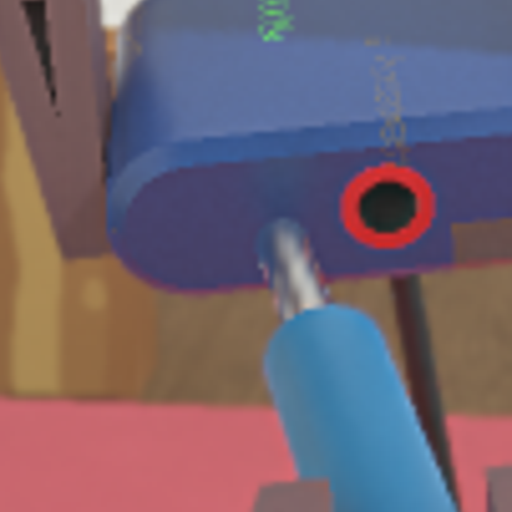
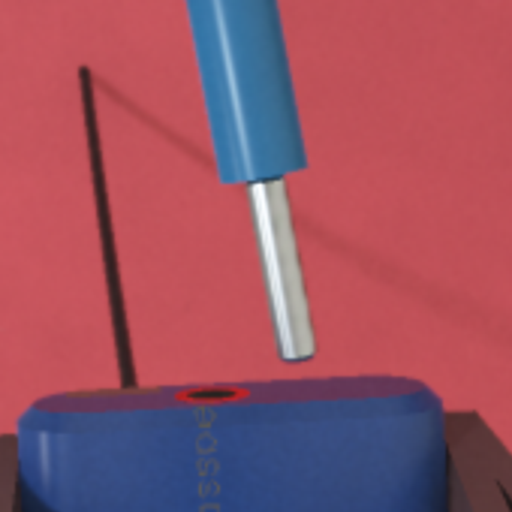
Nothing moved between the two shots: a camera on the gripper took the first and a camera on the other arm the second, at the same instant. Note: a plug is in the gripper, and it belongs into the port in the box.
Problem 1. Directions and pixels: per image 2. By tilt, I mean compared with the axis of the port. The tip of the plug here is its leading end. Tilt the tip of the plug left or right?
Left

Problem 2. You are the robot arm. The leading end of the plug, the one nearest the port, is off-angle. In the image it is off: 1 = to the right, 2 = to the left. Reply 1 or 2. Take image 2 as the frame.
1

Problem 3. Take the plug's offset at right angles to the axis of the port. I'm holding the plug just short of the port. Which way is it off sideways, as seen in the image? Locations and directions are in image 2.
Right.

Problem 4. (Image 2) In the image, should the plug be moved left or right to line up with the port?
Left

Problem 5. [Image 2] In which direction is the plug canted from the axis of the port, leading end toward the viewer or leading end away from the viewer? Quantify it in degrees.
1.2 degrees away

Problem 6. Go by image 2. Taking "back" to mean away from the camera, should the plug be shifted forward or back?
forward

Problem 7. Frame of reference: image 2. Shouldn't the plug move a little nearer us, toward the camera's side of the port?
Yes
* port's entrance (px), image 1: (387, 207)
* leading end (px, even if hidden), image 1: (279, 238)
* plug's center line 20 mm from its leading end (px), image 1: (330, 374)
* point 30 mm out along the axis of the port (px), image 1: (424, 427)
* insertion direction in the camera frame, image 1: [-0.04, -0.42, 0.91]
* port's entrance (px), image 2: (212, 394)
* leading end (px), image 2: (299, 359)
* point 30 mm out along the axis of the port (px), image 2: (195, 81)
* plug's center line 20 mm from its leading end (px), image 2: (260, 154)
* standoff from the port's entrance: 2.9 mm
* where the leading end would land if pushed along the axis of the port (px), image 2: (300, 389)
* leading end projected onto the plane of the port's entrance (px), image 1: (278, 219)
